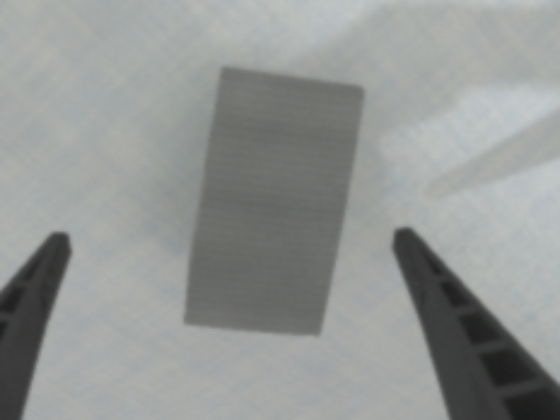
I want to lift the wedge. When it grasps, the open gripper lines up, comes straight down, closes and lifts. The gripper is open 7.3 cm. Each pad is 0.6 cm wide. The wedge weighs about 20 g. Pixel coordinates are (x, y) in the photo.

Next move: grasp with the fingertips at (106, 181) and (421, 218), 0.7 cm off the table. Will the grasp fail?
No.
